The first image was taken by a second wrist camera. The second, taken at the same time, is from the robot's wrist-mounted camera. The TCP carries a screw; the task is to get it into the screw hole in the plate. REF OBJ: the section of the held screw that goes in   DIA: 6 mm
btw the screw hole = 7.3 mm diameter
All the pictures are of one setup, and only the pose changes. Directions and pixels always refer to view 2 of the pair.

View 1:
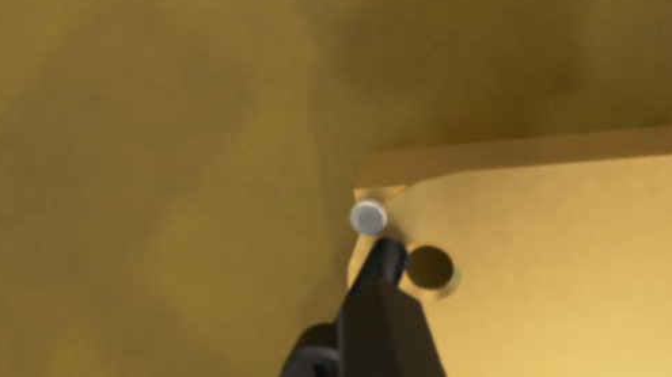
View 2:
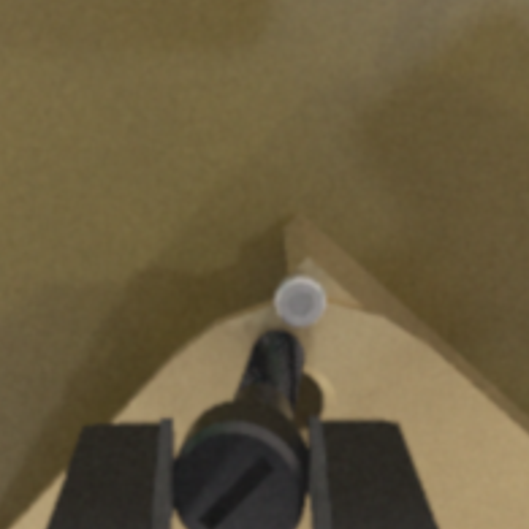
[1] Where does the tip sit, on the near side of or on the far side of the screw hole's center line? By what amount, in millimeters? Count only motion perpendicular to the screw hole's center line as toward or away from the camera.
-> near side, 6 mm
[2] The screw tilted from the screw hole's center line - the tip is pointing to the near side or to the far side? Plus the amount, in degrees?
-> far side, 4°
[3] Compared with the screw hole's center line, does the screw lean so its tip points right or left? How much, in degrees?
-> right, 9°

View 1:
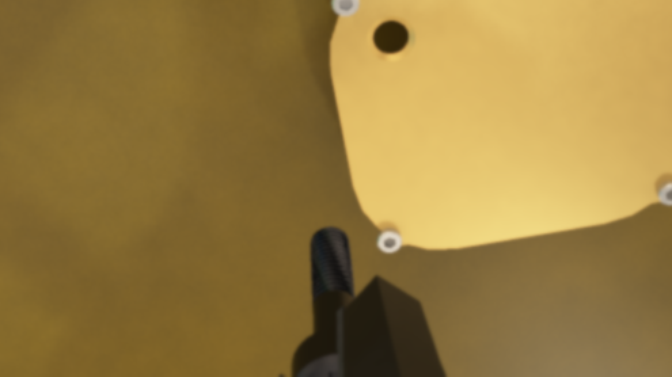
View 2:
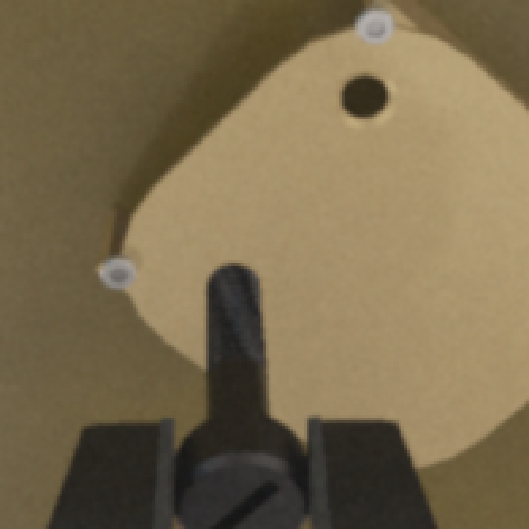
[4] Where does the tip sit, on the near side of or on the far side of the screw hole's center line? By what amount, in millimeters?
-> near side, 5 mm
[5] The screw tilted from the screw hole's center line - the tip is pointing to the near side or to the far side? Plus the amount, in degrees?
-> near side, 1°
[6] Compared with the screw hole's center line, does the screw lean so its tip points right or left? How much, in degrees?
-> left, 1°

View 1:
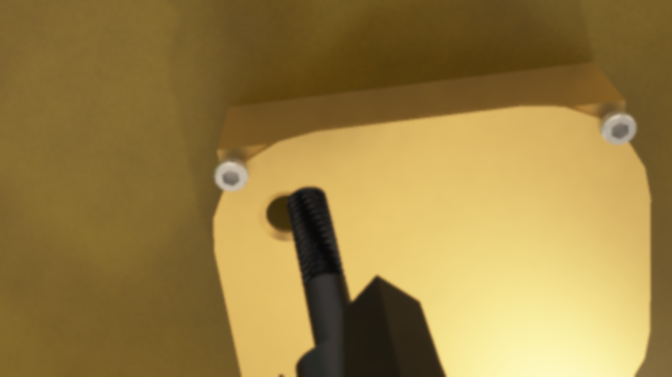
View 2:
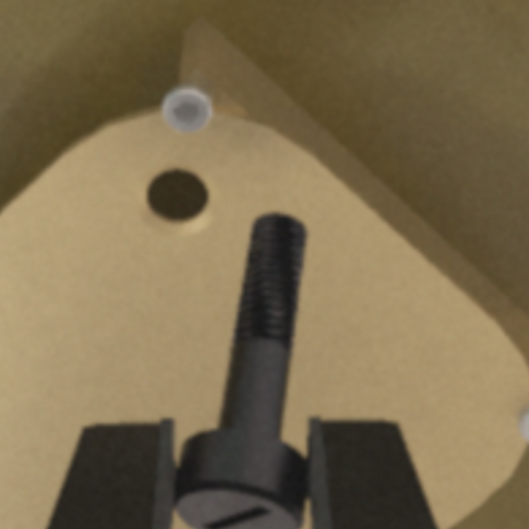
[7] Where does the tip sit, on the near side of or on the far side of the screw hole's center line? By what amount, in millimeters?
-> near side, 4 mm
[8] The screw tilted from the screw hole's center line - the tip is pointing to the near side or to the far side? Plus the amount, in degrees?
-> near side, 22°
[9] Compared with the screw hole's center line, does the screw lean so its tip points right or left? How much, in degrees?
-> right, 9°

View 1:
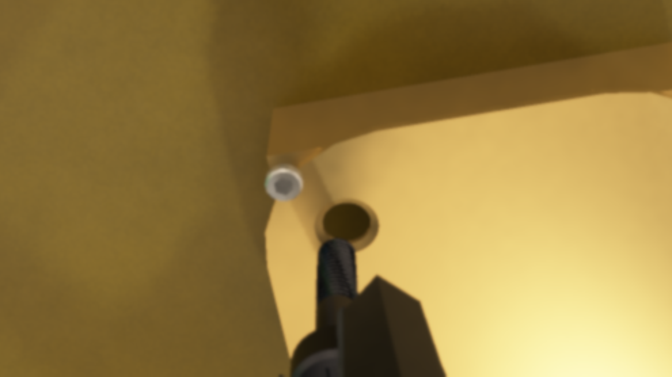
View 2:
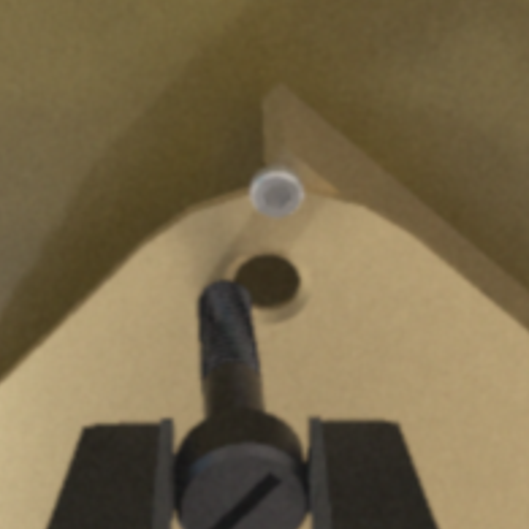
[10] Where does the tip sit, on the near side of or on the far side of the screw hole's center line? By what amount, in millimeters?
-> far side, 2 mm
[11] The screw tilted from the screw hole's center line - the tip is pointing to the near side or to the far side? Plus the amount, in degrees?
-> far side, 3°
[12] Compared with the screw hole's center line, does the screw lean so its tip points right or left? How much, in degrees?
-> left, 4°

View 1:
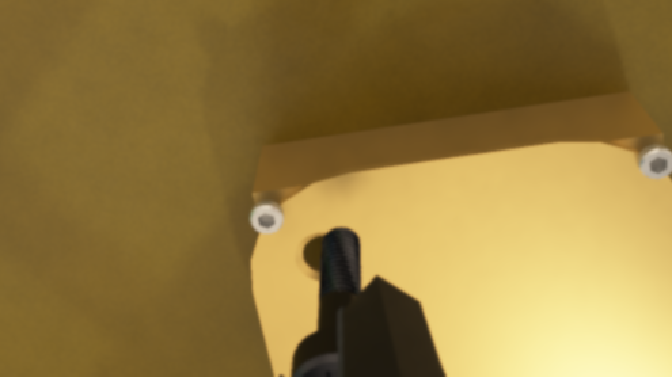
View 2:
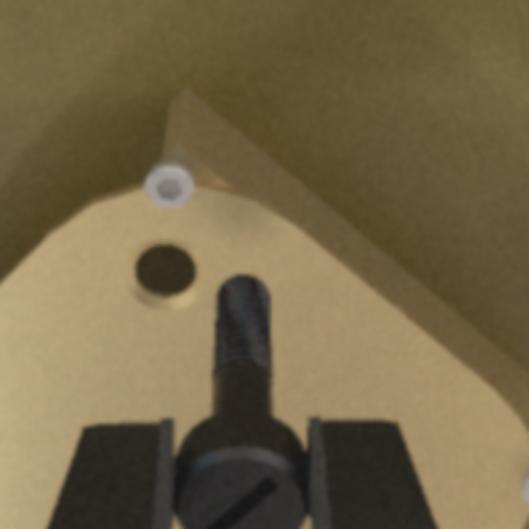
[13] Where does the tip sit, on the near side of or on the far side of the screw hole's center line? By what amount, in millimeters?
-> near side, 4 mm
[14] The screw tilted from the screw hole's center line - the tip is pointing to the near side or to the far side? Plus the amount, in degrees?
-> 0°
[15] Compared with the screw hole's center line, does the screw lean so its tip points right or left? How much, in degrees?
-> 0°
